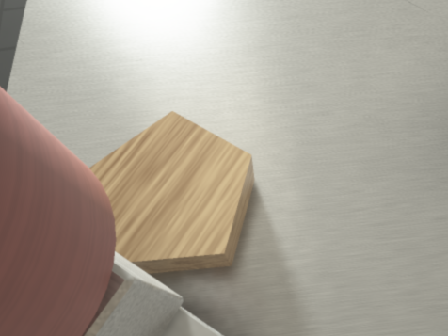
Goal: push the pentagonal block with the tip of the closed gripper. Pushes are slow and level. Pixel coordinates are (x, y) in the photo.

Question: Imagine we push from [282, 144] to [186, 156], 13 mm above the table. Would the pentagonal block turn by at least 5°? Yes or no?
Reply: Yes
